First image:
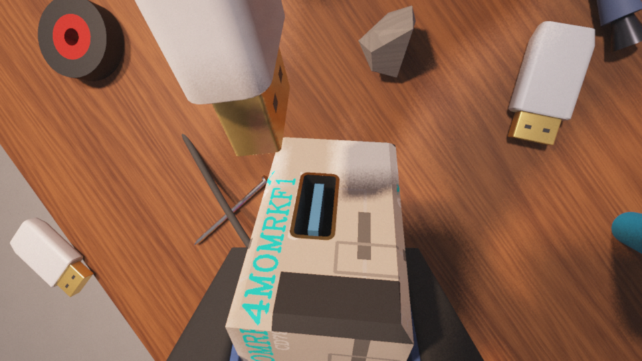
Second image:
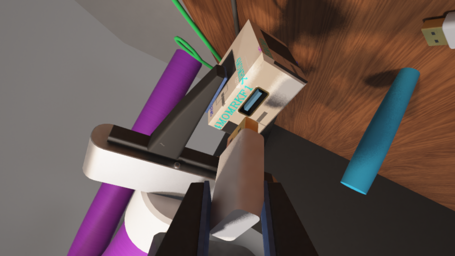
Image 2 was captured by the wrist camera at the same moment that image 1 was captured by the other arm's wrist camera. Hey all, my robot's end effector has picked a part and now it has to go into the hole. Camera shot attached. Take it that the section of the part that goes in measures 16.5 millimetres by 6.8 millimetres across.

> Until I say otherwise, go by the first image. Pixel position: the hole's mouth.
(316, 203)
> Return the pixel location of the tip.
(265, 119)
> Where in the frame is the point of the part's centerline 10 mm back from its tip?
(245, 61)
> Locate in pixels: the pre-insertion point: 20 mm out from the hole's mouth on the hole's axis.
(314, 124)
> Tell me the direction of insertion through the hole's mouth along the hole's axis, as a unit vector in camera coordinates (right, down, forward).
[0.00, 0.72, 0.70]
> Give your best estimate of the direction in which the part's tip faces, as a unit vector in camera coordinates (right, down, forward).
[0.16, 0.66, 0.74]
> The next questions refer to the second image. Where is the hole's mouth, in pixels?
(253, 102)
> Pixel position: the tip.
(242, 131)
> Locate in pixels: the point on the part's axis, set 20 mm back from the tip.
(239, 163)
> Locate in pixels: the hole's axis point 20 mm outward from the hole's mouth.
(259, 126)
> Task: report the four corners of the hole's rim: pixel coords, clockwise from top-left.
(257, 87), (268, 93), (249, 116), (238, 110)
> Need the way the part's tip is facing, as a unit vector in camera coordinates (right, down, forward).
[0.11, -0.63, 0.77]
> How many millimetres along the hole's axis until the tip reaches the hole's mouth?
23.4 mm
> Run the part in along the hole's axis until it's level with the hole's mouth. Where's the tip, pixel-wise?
(237, 101)
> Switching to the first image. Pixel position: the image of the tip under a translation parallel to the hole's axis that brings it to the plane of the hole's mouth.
(278, 214)
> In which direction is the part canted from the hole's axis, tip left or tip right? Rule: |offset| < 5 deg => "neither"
right
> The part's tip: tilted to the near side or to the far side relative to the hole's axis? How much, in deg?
far side, 3.0 deg
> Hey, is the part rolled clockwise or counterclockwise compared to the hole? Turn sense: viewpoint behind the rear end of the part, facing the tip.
counterclockwise
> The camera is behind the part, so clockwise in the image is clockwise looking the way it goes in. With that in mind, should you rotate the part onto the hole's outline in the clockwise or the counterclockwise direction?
Rotate it in the clockwise direction.
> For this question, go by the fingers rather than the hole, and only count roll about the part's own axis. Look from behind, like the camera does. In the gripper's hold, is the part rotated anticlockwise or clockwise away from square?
It's rotated clockwise by 30.4 degrees.
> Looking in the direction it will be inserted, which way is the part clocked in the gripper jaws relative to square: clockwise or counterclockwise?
Clockwise
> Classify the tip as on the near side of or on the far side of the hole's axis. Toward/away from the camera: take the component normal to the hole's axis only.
near side
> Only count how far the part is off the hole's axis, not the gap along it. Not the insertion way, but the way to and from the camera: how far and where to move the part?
2.4 mm farther from the camera
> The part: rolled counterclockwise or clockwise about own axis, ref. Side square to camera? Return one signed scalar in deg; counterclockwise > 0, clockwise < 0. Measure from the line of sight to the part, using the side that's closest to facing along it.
-19.1
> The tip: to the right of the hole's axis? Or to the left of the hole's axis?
left
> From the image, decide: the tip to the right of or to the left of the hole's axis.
left
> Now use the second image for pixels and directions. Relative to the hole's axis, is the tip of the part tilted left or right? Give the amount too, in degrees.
right, 9.5 deg
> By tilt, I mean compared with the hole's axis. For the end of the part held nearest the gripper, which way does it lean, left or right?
left
